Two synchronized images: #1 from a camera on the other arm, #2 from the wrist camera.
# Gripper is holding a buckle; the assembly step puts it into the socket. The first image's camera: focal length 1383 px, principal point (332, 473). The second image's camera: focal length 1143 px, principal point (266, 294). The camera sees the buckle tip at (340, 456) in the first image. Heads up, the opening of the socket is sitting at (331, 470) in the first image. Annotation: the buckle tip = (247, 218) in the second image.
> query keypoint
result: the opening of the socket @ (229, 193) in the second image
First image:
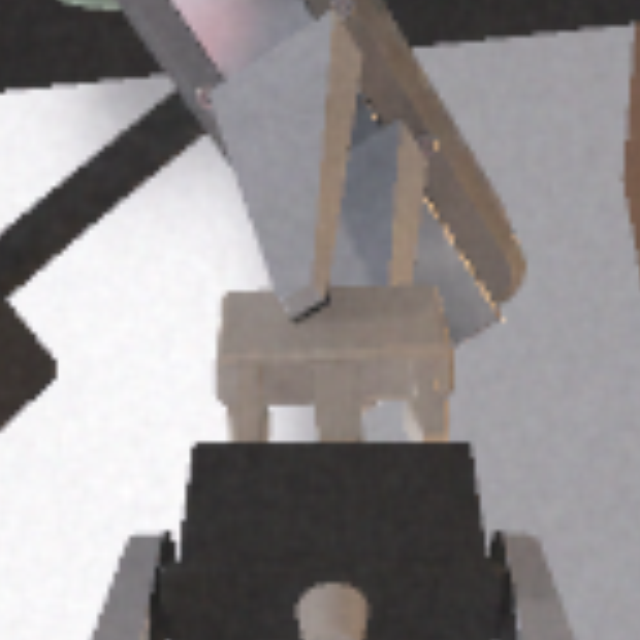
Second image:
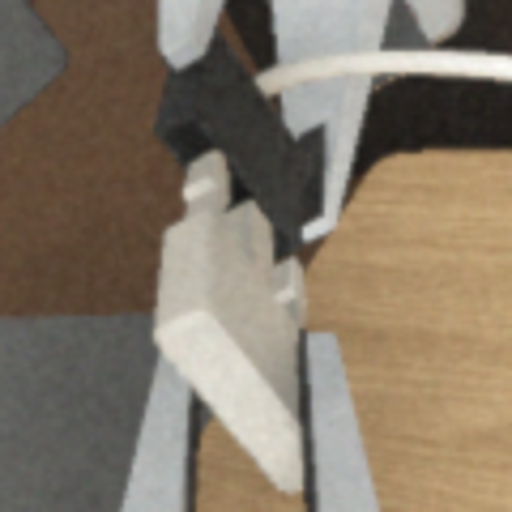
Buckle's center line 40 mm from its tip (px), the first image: (330, 321)
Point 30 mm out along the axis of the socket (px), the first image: (330, 337)
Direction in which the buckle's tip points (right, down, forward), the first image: [0.03, 0.50, -0.87]
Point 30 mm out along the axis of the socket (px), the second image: (211, 319)
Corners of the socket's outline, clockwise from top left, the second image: (161, 133), (193, 117), (293, 248), (263, 261)
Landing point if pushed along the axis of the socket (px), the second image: (251, 189)
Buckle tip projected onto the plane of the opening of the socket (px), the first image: (341, 494)

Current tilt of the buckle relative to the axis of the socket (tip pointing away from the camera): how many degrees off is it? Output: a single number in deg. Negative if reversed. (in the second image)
+5

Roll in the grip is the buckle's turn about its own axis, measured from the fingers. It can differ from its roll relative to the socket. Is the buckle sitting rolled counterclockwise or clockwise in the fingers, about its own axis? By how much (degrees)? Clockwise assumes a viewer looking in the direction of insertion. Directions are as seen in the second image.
Counterclockwise, 31°

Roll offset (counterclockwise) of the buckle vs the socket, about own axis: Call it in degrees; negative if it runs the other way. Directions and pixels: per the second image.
-1

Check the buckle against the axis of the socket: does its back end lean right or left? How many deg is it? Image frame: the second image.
Right, 4°

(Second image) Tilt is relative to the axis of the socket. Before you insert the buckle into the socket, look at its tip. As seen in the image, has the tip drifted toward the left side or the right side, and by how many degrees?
The left side, 4 degrees

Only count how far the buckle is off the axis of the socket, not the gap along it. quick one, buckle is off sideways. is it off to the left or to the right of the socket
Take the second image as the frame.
to the right

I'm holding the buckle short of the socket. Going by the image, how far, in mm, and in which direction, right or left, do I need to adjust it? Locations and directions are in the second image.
3.4 mm, left
